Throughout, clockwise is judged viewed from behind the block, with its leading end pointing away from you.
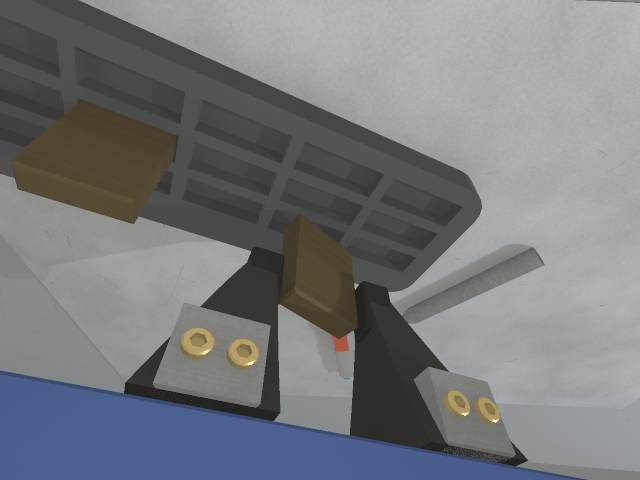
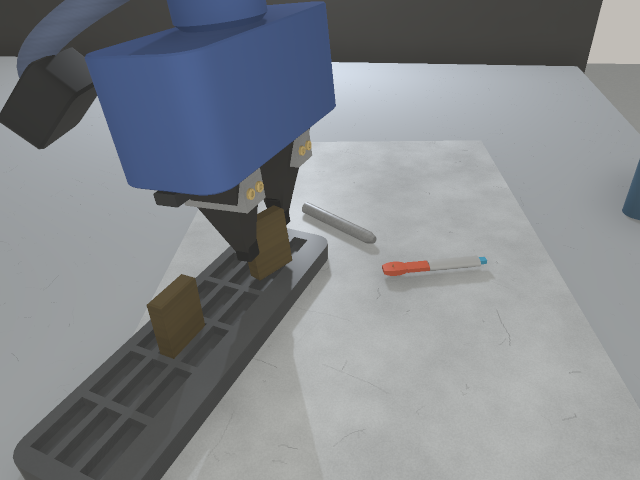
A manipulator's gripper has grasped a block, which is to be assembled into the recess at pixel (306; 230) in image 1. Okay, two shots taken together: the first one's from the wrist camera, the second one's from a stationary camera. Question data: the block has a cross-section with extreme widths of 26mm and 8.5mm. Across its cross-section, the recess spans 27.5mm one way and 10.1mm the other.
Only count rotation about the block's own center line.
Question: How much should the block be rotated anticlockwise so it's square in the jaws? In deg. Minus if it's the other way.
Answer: 20
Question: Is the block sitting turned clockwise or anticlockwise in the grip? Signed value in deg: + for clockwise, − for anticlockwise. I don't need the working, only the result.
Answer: 20
